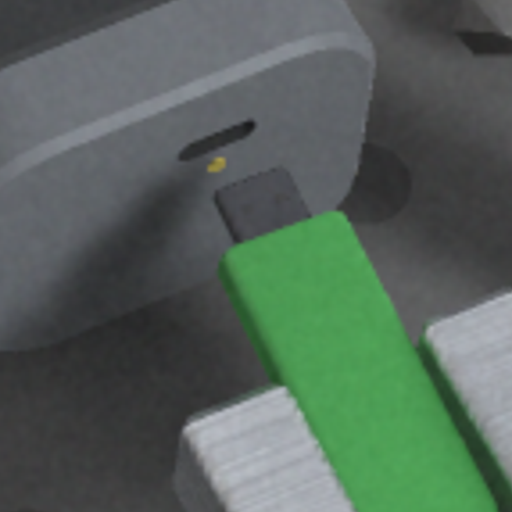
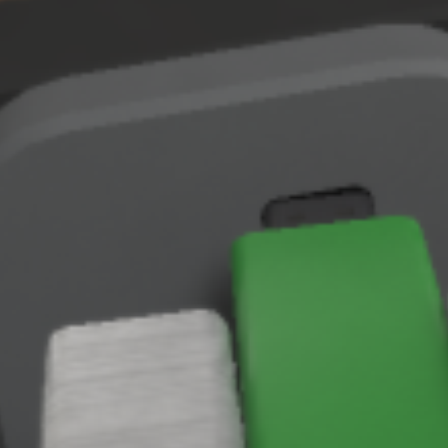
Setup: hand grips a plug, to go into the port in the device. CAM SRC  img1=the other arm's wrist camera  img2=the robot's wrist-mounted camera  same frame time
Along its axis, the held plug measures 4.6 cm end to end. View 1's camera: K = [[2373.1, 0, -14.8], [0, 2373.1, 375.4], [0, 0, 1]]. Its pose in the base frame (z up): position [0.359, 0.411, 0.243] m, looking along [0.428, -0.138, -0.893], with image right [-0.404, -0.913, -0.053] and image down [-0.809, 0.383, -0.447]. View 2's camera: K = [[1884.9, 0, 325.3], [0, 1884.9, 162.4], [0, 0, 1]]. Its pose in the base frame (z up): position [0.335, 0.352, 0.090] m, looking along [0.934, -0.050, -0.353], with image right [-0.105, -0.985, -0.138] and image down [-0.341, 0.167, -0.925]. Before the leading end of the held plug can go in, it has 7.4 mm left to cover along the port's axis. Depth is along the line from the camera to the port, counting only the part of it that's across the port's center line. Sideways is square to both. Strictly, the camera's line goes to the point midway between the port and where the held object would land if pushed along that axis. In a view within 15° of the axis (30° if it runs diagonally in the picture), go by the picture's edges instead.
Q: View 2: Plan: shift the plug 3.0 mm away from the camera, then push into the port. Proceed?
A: No. Tilt the plug's rear end 2° right and 4° towards the camera, pivoting on its tip. Roll it 3° counterclockwise, as seen from its rear end. Then make that move, and guide it straight in.
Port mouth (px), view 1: (217, 140)
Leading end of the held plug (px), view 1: (248, 182)
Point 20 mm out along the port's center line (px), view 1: (306, 294)
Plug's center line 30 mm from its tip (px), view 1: (379, 438)
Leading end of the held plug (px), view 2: (318, 210)
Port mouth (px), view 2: (317, 210)
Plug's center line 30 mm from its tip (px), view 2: (358, 425)
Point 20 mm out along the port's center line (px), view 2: (346, 315)
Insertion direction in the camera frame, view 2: [-0.11, -0.34, 0.93]
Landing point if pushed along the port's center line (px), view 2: (309, 176)
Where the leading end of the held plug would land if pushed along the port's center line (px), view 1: (216, 126)
